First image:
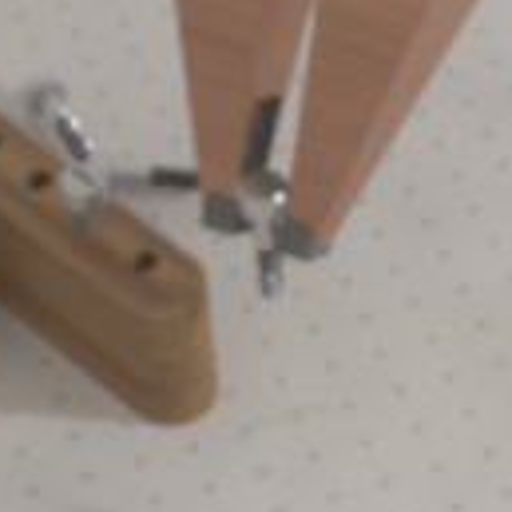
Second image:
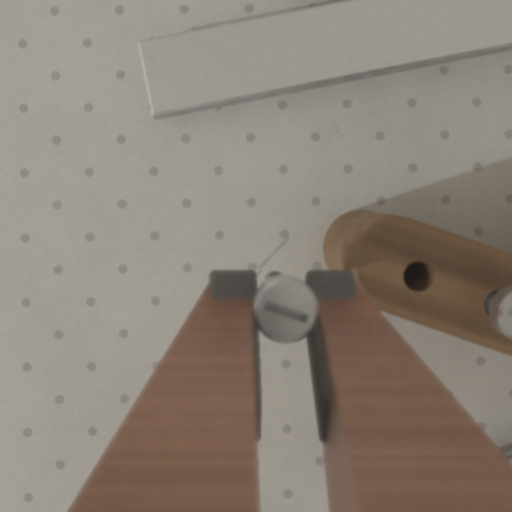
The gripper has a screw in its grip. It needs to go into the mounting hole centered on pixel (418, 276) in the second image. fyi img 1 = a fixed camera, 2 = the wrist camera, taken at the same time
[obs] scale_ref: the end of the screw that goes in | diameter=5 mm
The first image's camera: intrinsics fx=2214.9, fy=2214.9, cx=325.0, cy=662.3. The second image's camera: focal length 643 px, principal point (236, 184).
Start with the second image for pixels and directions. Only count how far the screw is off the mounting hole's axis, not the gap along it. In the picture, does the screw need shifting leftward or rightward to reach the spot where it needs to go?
It needs shifting rightward.
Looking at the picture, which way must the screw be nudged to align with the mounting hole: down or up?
Up
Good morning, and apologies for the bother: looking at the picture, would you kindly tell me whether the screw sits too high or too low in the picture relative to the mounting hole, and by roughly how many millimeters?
Too low, by 1.0 mm
